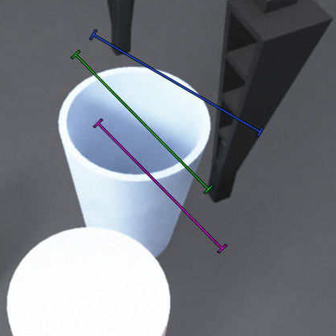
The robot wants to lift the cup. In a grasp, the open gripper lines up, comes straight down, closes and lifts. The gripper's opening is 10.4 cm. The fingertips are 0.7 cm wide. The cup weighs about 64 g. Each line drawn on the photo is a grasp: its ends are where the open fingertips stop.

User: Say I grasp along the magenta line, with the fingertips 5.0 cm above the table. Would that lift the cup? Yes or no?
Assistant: Yes
